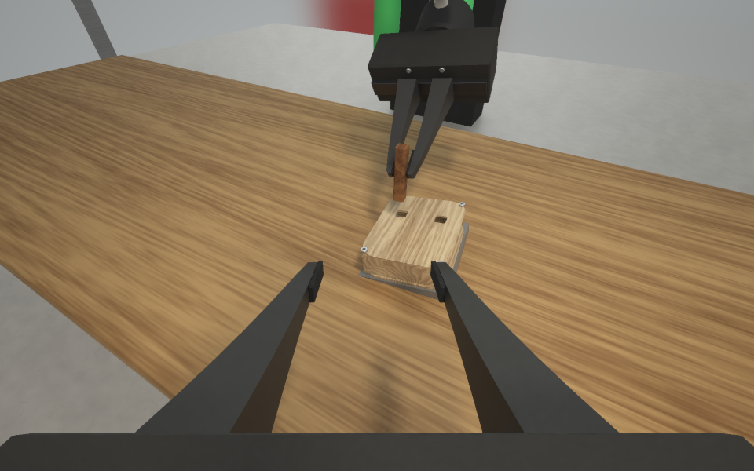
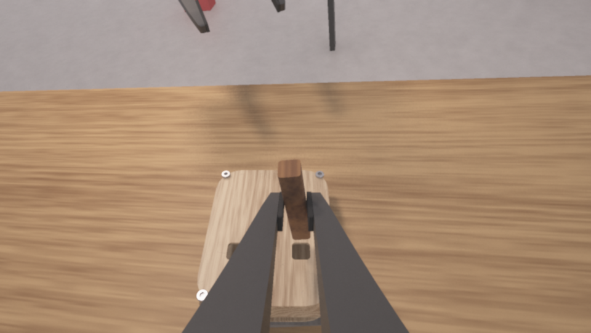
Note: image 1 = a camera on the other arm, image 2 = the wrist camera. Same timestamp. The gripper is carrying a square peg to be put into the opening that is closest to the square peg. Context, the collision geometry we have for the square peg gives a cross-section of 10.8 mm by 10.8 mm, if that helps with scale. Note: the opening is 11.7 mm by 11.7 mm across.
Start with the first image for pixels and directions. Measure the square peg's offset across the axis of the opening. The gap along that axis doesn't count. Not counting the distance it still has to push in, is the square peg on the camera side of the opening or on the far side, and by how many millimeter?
On the camera side, 1.8 mm.
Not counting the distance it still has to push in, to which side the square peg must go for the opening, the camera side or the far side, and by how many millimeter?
To the far side, 1.8 mm.
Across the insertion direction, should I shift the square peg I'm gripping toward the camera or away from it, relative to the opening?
I should shift it away from the camera.
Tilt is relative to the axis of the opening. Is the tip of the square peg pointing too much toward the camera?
No
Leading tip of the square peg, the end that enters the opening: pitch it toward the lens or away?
Toward the lens
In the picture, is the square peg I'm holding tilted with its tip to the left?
Yes
